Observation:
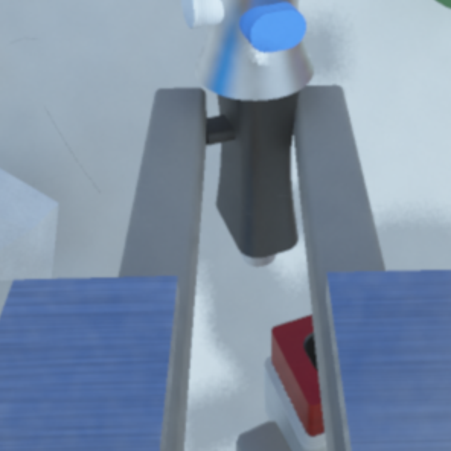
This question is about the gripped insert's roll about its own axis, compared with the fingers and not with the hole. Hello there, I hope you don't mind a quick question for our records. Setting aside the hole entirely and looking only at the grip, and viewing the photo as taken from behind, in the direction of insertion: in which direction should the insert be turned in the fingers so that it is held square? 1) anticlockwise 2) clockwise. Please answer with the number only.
2
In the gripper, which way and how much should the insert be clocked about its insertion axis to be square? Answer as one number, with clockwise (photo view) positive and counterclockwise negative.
20.2°
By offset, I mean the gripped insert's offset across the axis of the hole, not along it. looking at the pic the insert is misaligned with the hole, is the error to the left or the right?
to the left
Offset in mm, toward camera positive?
-2 mm
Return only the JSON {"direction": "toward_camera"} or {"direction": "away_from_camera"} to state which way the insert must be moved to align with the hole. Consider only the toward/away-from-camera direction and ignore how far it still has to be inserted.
{"direction": "toward_camera"}
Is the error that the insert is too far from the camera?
Yes
